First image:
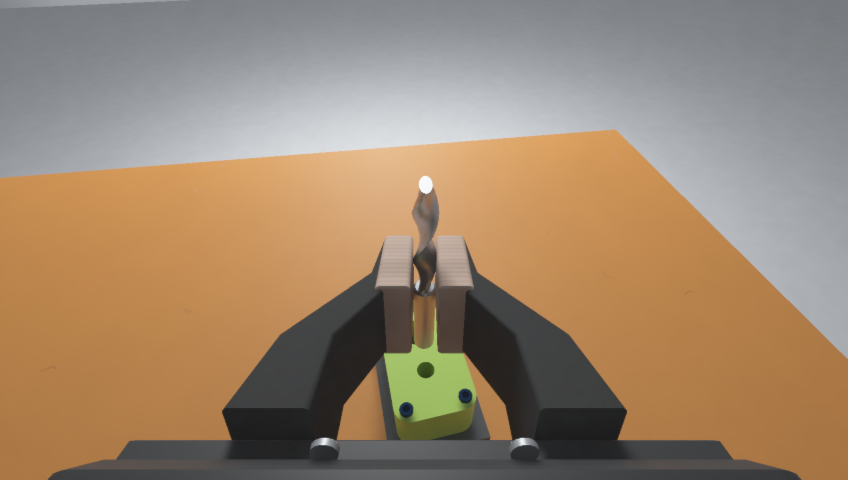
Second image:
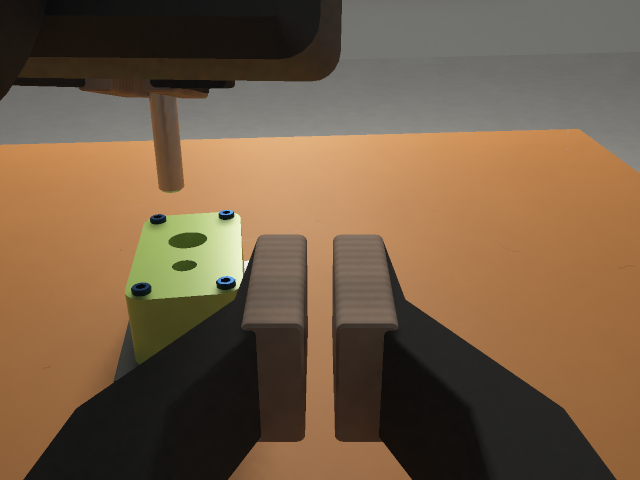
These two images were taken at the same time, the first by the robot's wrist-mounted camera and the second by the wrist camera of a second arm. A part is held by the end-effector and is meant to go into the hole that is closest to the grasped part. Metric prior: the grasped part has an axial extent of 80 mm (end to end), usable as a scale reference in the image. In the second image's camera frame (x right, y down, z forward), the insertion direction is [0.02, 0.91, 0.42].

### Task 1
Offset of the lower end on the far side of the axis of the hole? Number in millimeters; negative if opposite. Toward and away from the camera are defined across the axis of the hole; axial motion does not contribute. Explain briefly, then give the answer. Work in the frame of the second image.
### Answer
The second image: lower end at [171, 189], hole at [184, 265]
The first image: lower end at [424, 341], hole at [425, 369]
Let g be the gap along the axis, d the offset away from the second image's camera, and s the offset to the right in the second image
s ≈ -1.2 mm
In the second image it looks 25.0 mm out along the axis: 0.9 g + 0.44 d = 25.0
In the first image it looks 11.4 mm out along the axis: 0.47 g + 0.84 d + 0.28 s = 11.4
Solving: g = 28.8 mm, d = -2.2 mm
Answer: -2.2
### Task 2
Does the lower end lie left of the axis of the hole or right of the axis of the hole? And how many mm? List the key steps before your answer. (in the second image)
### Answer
Lower end at [171, 189], hole at [184, 265]
Gap along the axis ≈ 28.9 mm
Pushed straight in, it lands at [181, 268]
Its miss has a component of 3.6 px left
Scale that way ≈ 2.98 px/mm
Offset = 3.6 / 2.98 = 1.2 mm
Answer: 1.2 mm left
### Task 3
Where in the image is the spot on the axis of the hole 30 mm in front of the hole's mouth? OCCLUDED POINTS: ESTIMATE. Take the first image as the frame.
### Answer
[425, 334]
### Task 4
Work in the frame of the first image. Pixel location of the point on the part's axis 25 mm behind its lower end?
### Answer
[424, 305]
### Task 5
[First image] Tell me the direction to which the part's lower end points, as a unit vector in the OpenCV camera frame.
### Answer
[-0.01, 0.72, 0.69]
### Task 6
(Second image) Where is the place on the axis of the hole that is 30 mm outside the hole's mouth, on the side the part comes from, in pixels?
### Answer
[174, 183]
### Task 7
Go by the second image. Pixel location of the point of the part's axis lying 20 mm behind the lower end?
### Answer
[165, 129]
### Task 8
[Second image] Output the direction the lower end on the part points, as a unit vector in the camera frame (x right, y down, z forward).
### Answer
[0.00, 0.91, 0.42]
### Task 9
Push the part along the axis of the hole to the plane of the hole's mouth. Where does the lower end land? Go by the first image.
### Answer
[424, 374]
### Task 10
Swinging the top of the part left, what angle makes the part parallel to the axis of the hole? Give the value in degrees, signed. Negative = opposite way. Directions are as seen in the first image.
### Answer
1
